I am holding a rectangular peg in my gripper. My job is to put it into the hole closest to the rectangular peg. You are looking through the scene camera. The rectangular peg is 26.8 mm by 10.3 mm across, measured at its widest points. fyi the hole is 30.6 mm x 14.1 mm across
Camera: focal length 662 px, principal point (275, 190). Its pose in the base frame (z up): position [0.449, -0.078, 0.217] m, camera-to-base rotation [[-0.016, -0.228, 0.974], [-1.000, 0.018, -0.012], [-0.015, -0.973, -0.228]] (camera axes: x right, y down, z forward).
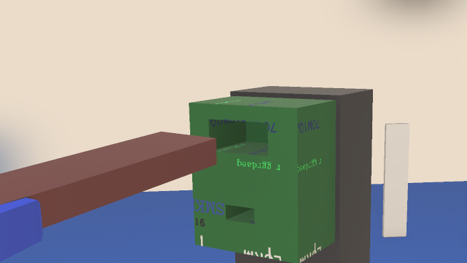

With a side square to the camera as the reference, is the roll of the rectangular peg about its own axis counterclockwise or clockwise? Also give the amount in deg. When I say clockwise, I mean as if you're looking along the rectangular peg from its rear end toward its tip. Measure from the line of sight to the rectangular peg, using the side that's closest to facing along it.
20 deg clockwise

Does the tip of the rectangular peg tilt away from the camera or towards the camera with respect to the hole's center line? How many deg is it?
1 deg away

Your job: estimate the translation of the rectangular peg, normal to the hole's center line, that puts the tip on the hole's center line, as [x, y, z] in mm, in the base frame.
[-2.1, -3.4, 0.4]

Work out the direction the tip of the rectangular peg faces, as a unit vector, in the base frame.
[0.86, -0.51, 0.04]

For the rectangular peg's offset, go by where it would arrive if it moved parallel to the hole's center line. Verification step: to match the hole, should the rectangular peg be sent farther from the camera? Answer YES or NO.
NO
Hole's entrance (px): (237, 137)
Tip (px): (188, 147)
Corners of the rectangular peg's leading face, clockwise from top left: (161, 131), (216, 138), (216, 164), (162, 156)
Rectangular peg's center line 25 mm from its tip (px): (147, 160)
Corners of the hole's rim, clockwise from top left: (208, 119), (267, 123), (268, 156), (209, 150)
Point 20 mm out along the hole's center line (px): (209, 144)
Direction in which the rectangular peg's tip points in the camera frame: [0.49, -0.24, 0.84]
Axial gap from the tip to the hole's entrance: 28.8 mm
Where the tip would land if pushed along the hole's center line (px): (230, 137)
